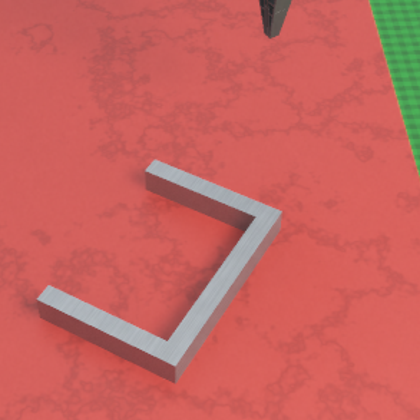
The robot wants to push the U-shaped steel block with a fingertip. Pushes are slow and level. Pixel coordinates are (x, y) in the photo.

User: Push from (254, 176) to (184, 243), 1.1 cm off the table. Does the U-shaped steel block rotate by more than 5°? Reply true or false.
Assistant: true
